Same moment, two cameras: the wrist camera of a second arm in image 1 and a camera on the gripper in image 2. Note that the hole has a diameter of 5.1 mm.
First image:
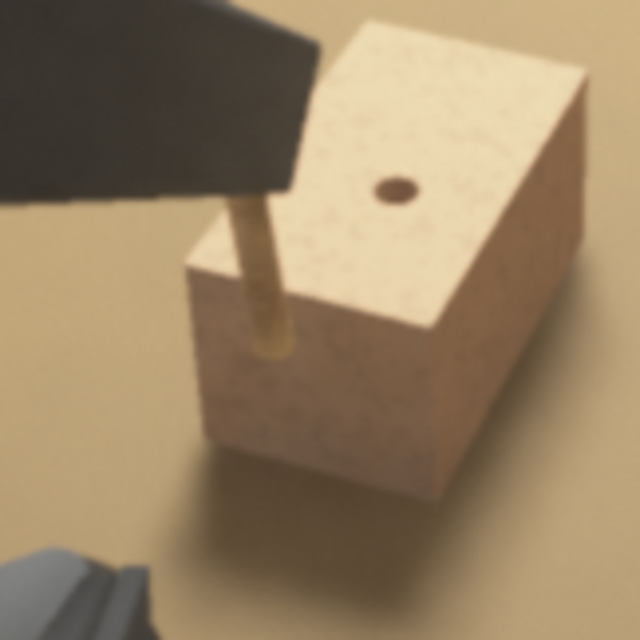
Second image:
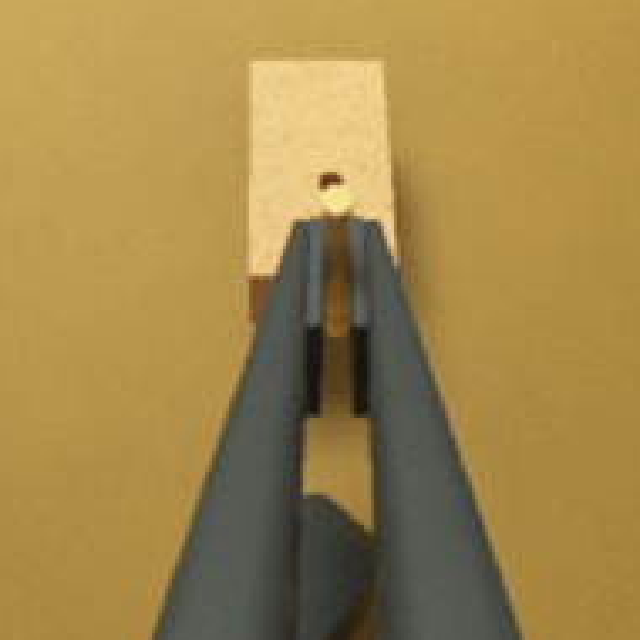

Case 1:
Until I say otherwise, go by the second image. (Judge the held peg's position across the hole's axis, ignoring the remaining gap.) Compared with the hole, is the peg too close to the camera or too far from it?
Too close
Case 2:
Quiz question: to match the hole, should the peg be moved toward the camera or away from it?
Away from it
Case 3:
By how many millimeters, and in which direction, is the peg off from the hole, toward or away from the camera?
29.1 mm toward the camera
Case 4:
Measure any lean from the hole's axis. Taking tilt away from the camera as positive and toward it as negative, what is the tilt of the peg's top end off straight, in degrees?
-4°
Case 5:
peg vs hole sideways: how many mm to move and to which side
4.6 mm, left
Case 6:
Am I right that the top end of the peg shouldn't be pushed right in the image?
No
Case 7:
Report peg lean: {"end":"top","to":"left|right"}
{"end":"top","to":"left"}
